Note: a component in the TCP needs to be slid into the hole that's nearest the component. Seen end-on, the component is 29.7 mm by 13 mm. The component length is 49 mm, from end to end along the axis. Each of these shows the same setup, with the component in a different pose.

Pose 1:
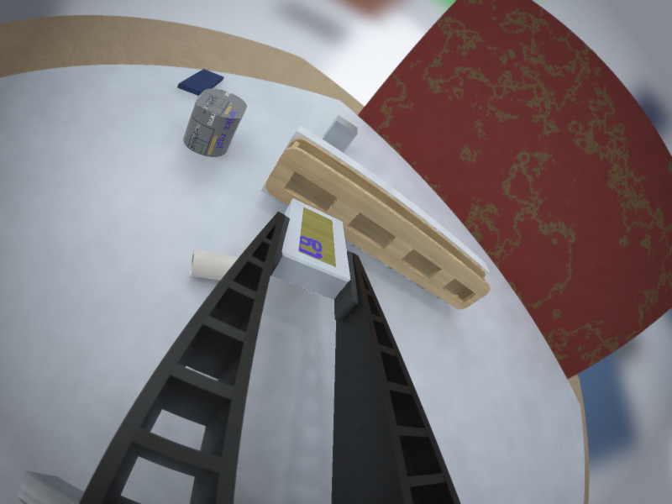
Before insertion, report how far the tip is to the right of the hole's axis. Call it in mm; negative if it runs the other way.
5.7

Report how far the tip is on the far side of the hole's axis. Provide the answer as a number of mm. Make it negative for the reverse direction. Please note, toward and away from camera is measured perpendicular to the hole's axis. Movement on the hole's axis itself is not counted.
1.0

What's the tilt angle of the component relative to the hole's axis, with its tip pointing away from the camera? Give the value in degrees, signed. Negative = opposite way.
8.3

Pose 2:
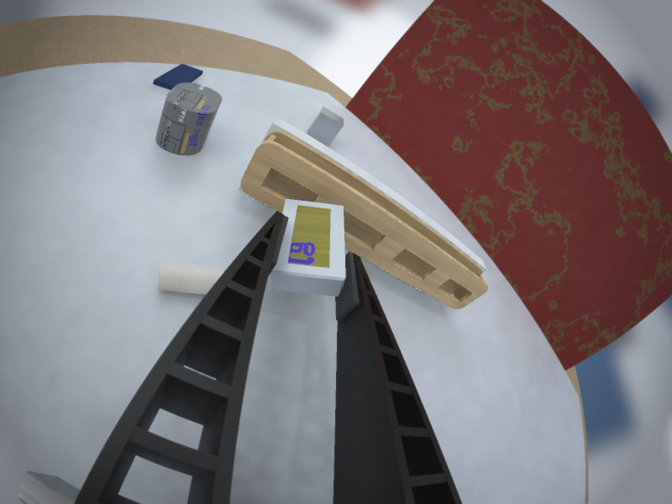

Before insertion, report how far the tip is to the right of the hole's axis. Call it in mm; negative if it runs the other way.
15.4

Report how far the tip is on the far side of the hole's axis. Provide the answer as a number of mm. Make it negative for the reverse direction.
1.7

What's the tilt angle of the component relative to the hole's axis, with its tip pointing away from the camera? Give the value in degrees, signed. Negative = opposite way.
-2.0

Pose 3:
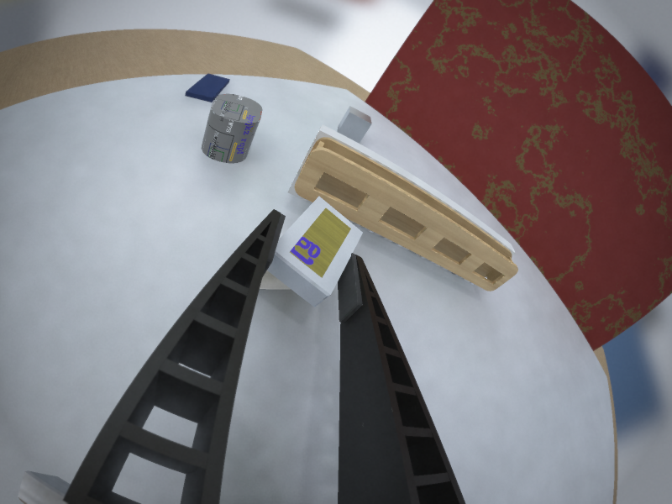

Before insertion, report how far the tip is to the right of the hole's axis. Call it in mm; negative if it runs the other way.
-0.8

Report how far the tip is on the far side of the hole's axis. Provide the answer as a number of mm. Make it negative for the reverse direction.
2.0

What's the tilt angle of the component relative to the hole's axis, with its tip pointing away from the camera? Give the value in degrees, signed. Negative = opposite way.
4.5

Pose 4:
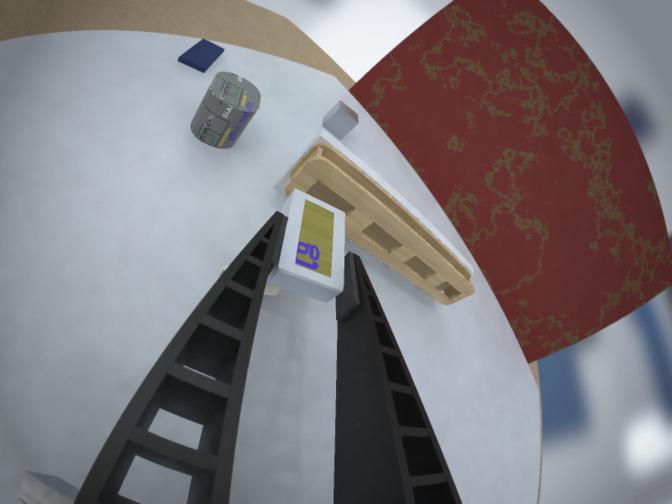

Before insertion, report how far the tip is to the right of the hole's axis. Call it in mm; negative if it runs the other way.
-8.3

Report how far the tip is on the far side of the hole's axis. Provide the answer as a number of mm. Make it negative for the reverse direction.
-12.0

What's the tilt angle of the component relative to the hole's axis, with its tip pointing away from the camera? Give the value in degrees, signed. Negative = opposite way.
-3.4

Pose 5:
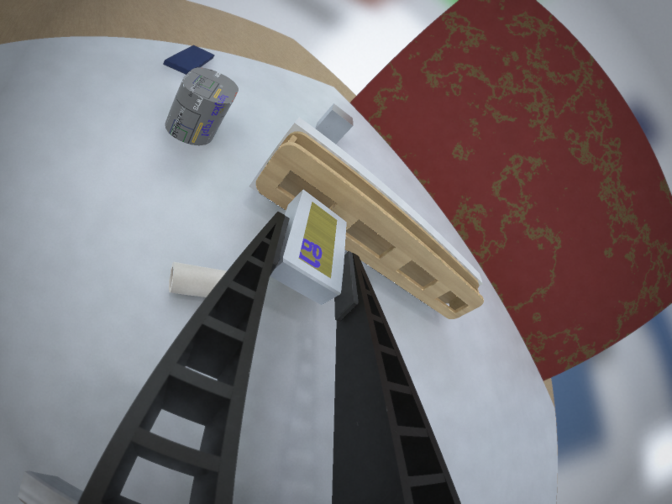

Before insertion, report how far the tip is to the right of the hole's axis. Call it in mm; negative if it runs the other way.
8.1

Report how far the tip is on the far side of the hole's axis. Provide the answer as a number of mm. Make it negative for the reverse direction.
4.3

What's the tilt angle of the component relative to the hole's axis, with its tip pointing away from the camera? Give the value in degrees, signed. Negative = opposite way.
-1.0

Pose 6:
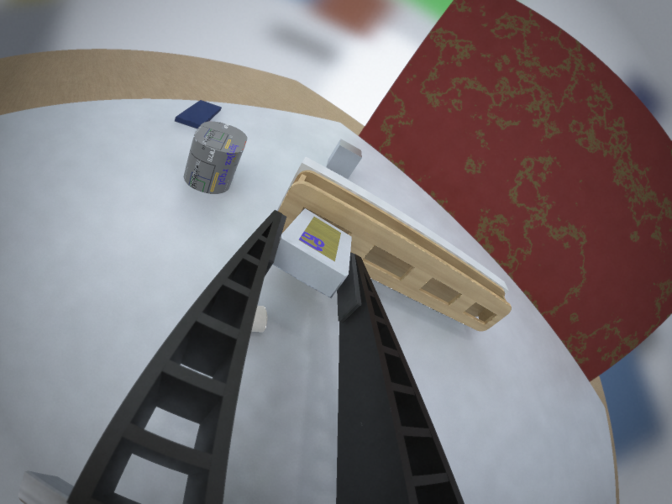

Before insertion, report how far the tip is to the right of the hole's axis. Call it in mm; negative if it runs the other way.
0.5

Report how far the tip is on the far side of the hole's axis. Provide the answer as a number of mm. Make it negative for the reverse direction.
-2.1

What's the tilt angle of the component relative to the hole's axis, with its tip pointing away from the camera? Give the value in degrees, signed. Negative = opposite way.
15.7

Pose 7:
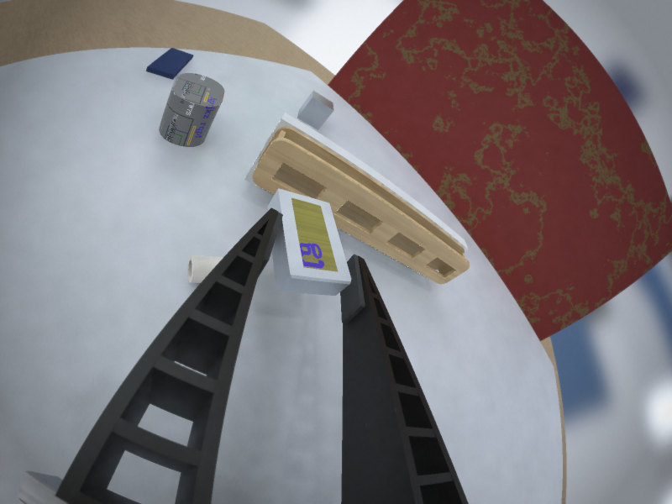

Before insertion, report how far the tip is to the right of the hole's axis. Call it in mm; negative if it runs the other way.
1.6

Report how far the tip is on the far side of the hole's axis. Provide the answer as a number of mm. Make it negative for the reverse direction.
-5.1

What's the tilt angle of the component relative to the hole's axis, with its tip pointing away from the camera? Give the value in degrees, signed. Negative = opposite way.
-5.7

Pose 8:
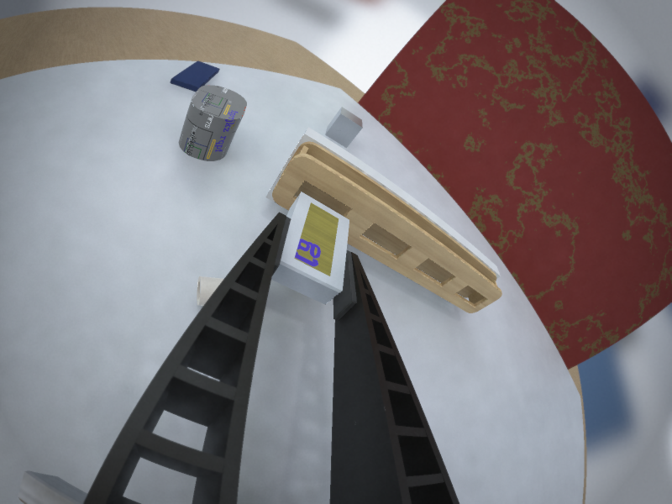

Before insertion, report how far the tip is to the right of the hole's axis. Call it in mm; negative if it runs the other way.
0.0

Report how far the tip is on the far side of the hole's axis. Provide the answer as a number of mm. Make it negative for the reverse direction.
0.0

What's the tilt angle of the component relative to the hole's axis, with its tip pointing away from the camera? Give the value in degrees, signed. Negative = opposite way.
0.0
